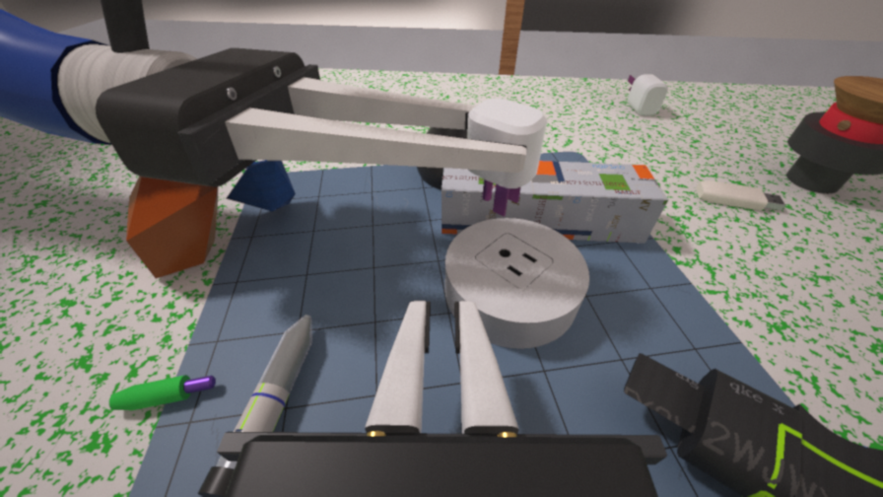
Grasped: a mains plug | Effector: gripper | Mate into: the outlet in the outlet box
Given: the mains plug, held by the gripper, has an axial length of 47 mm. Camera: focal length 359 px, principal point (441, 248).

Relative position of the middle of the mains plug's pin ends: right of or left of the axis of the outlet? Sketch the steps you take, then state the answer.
Bottom at (496, 203), outlet at (514, 258)
Gap along the axis ≈ 23.5 mm
Pushed straight in, it lands at (491, 238)
Its miss has a component of 25.5 px left
Scale that way ≈ 1.92 px/mm
Offset = 25.5 / 1.92 = 13.3 mm
Final answer: Left

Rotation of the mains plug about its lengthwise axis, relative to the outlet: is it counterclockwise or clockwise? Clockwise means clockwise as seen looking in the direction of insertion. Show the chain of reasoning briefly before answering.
Across its bottom, its midline runs from (482, 197) to (511, 209)
Matched to the outlet, that would run from (484, 196) to (510, 210)
So it's rolled about 7° counterclockwise
Final answer: Counterclockwise

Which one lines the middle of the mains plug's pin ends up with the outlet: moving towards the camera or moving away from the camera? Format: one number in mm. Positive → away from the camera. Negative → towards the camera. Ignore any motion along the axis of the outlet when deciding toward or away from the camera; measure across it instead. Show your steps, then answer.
Bottom at (496, 203), outlet at (514, 258)
Gap along the axis ≈ 23.5 mm
Pushed straight in, it lands at (491, 238)
Its miss has a component of 16.9 px away from the camera
Scale that way ≈ 1.3 px/mm
Offset = 16.9 / 1.3 = 13.0 mm
Final answer: -13.0

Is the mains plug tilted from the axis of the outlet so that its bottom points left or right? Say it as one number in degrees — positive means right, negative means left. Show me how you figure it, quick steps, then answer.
Bottom at (496, 203)
30 mm back along its center line: (503, 149)
If it were straight, that would be at (504, 148)
The difference has a component of 0.9 px left
At about 2.3 px/mm, that's 0.9 / 2.3 = 0.4 mm
Its rear end leans asin(0.4 / 30) = 1° that way, so its bottom points right
Final answer: 1
